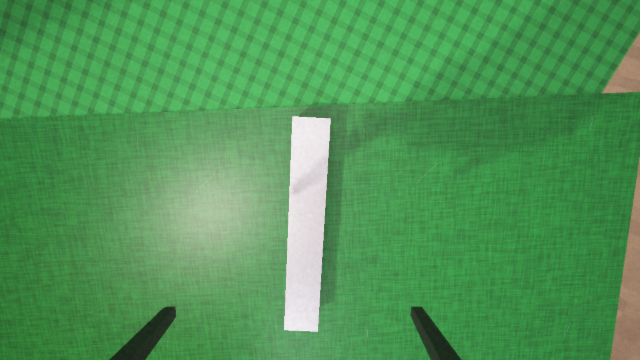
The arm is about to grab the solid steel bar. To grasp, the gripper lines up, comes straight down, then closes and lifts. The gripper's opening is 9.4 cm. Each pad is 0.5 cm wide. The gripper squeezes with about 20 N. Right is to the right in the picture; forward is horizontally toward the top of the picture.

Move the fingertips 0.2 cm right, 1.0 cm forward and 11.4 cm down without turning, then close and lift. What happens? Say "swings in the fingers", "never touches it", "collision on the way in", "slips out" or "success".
success
